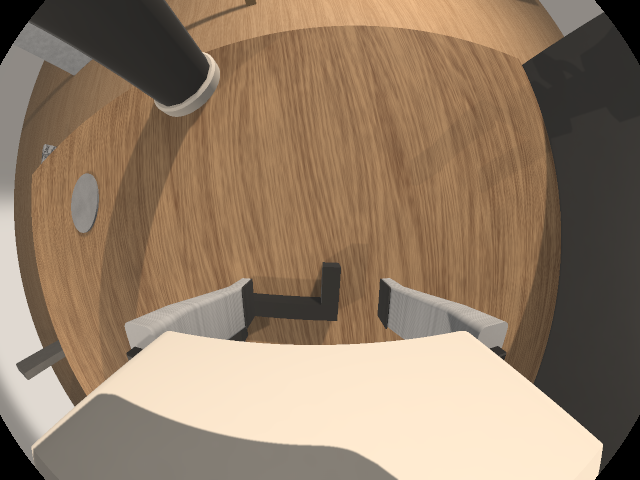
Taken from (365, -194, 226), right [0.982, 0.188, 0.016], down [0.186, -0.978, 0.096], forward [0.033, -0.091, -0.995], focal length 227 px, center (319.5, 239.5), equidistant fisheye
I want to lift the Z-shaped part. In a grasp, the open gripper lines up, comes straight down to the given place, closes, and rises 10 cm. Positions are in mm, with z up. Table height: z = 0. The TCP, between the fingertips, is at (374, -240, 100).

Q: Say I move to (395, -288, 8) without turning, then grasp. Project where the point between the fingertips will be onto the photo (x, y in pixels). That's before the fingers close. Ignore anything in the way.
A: (327, 314)

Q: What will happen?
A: A finger hits the Z-shaped part on the way in.
